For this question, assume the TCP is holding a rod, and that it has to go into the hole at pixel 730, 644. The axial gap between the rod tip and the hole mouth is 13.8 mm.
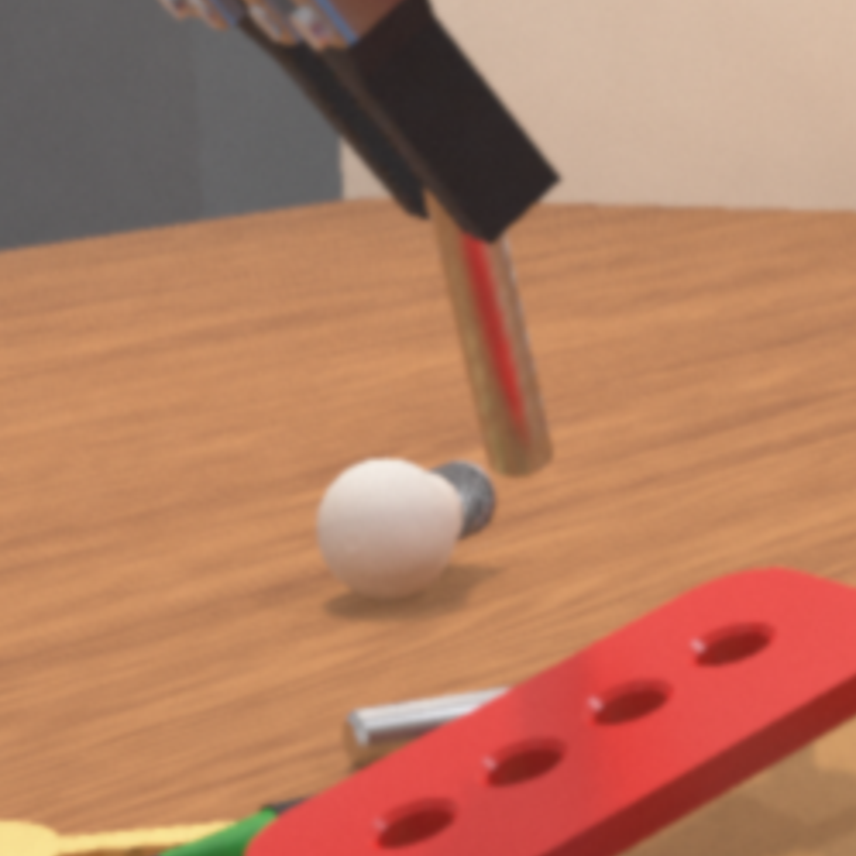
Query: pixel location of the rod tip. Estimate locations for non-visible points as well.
(522, 463)

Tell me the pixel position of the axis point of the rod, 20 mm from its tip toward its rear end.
(491, 327)

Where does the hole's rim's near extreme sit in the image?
(736, 659)

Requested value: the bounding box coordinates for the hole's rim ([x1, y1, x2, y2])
[692, 625, 767, 663]

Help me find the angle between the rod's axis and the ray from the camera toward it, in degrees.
54

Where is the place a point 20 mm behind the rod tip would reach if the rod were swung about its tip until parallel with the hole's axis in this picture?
(468, 312)

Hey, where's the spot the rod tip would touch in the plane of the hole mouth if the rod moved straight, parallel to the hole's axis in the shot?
(558, 566)

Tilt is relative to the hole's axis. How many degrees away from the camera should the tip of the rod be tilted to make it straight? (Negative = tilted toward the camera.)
-17°

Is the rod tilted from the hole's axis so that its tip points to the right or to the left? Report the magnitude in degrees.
6 degrees left

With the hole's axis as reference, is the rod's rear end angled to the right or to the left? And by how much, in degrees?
6 degrees right

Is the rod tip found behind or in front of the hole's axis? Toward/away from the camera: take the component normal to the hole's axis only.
Behind

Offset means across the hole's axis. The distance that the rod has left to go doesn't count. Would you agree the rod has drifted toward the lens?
No
